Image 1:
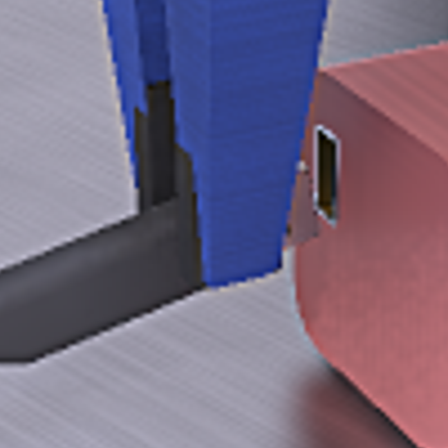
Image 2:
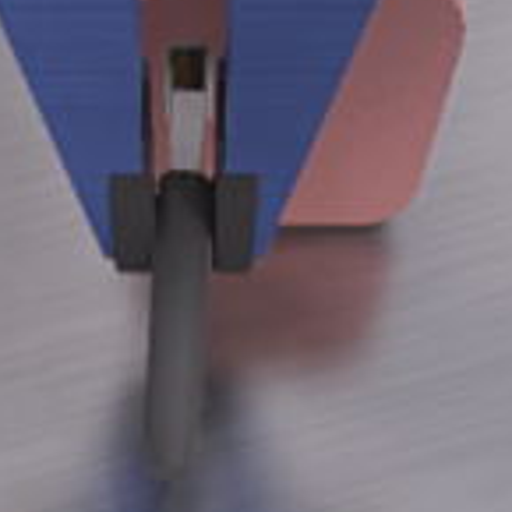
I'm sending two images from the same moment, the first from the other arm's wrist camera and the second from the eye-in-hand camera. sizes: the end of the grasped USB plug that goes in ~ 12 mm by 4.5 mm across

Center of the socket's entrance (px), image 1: (326, 175)
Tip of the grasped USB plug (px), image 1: (308, 194)
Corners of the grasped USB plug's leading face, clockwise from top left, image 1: (294, 153), (308, 166), (322, 235), (309, 222)
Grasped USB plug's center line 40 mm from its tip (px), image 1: (58, 299)
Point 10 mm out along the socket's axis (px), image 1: (266, 189)
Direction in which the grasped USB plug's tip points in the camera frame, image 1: [0.88, -0.40, 0.25]
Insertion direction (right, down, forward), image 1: [0.88, -0.25, 0.41]
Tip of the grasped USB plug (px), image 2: (189, 114)
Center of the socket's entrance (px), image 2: (188, 84)
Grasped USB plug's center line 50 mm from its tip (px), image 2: (171, 450)
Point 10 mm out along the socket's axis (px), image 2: (189, 141)
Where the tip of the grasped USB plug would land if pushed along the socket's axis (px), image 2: (189, 97)
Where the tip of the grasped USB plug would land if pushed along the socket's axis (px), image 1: (327, 190)

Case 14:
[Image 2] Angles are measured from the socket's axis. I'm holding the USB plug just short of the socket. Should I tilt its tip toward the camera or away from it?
Away from the camera.

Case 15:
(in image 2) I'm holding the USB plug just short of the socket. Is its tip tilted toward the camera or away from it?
Toward the camera.

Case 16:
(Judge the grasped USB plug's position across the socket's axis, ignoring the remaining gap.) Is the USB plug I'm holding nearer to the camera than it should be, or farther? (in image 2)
It's farther than it should be.

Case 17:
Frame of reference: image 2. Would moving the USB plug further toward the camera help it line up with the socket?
Yes

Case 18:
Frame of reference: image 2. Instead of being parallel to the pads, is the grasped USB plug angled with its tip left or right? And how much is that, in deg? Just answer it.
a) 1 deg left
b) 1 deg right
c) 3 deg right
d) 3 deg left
c

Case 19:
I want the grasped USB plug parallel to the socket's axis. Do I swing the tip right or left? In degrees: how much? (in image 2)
Left, 3 deg

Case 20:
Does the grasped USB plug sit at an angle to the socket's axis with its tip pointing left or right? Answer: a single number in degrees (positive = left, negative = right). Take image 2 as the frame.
-3
